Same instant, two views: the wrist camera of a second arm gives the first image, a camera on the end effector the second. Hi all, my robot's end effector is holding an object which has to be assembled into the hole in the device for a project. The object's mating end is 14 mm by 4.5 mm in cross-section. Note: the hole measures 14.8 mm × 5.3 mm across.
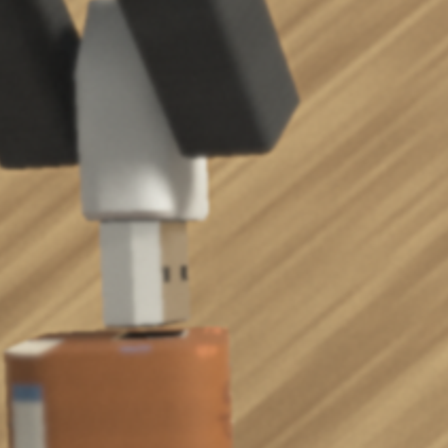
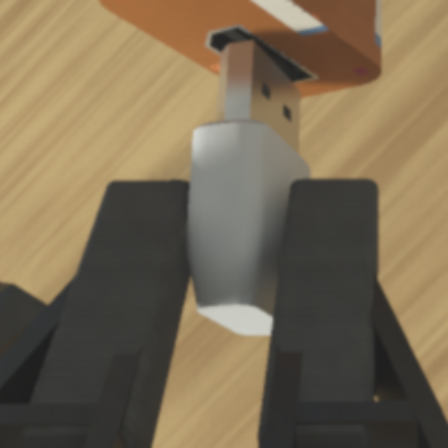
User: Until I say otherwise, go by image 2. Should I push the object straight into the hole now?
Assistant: Not yet. Roll the object 12.0° counterclockwise, as seen from its back end. Then guide it straight in.
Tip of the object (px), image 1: (152, 323)
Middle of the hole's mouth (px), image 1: (152, 335)
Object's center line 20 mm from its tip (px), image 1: (142, 91)
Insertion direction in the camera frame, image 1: [0.03, 1.00, 0.09]
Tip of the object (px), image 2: (258, 67)
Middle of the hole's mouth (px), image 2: (257, 57)
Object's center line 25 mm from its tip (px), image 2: (247, 300)
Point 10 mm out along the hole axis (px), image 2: (253, 146)
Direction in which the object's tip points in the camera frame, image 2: [0.00, -0.91, 0.41]
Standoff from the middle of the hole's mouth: 1.0 mm
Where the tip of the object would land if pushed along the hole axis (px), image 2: (258, 58)
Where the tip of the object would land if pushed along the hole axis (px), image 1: (152, 334)
